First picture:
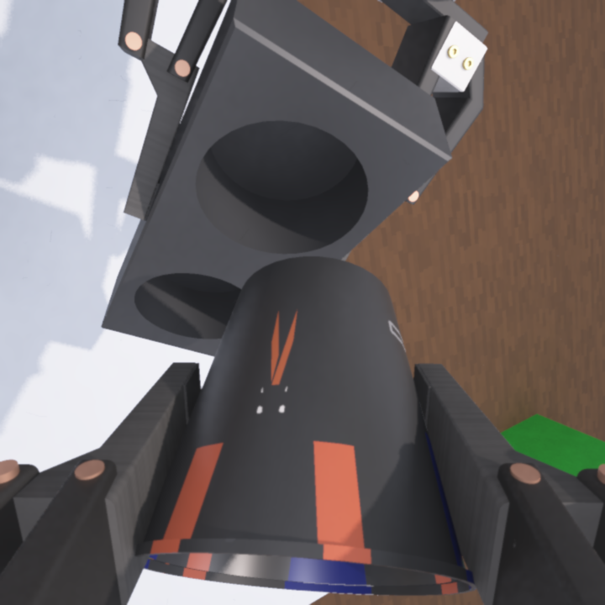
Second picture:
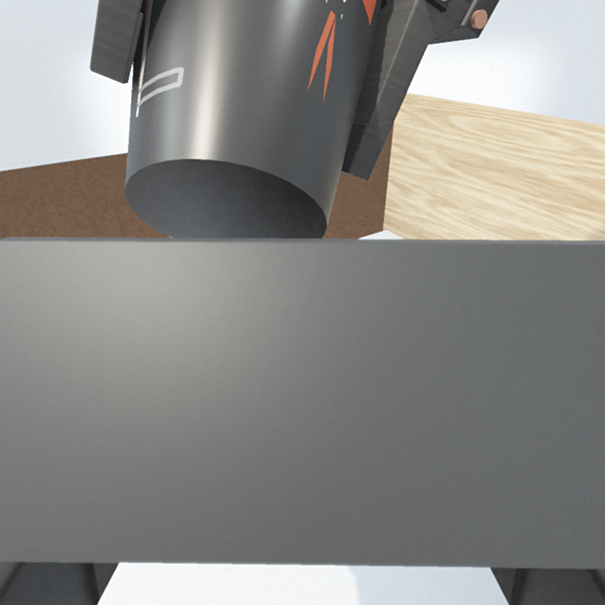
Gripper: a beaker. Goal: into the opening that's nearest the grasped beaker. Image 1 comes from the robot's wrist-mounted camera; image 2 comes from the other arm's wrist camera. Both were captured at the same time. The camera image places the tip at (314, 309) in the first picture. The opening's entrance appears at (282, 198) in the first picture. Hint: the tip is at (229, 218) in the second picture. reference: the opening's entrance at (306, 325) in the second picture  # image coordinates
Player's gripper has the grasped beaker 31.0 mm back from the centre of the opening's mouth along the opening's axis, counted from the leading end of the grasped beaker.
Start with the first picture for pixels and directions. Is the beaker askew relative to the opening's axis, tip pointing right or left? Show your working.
Tip at (314, 309)
50 mm back along its center line: (305, 462)
If it were straight, that would be at (316, 466)
The difference has a component of 10.8 px left
At about 3.8 px/mm, that's 10.8 / 3.8 = 2.8 mm
Its rear end leans asin(2.8 / 50) = 3° that way, so its tip points right
Answer: right
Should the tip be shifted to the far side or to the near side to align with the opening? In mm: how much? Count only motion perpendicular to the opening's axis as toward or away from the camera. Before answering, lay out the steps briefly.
The first picture: tip at (314, 309), opening at (282, 198)
The second picture: tip at (229, 218), opening at (306, 325)
Let g be the gap along the axis, d the offset away from the first picture's camera, and s the offset to the right in the first picture
s ≈ 11.5 mm
In the first picture it looks 35.0 mm out along the axis: 0.67 g + 0.74 d - 0.04 s = 35.0
In the second picture it looks 27.1 mm out along the axis: 0.97 g - 0.22 d + 0.13 s = 27.1
Solving: g = 30.9 mm, d = 19.9 mm
Answer: near side, 19.9 mm
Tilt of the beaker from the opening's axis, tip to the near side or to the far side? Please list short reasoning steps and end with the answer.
If it were straight, the beaker would be seen about 57° from end-on
It's seen about 53° from end-on
Its rear end leans 57 - 53 = 4° to the near side, so its tip points to the far side
Answer: far side
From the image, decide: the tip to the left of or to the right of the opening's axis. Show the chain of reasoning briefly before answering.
Tip at (314, 309), opening at (282, 198)
Gap along the axis ≈ 31.0 mm
Pushed straight in, it lands at (314, 239)
Its miss has a component of 32.5 px right
Scale that way ≈ 2.82 px/mm
Offset = 32.5 / 2.82 = 11.5 mm
Answer: right
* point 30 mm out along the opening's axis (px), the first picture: (278, 269)
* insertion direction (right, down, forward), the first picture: [0.01, -0.83, 0.56]
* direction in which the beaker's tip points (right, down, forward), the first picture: [0.06, -0.79, 0.61]
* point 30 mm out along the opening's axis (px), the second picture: (307, 198)
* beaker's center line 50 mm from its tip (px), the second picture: (253, 63)
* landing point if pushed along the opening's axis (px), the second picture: (220, 336)
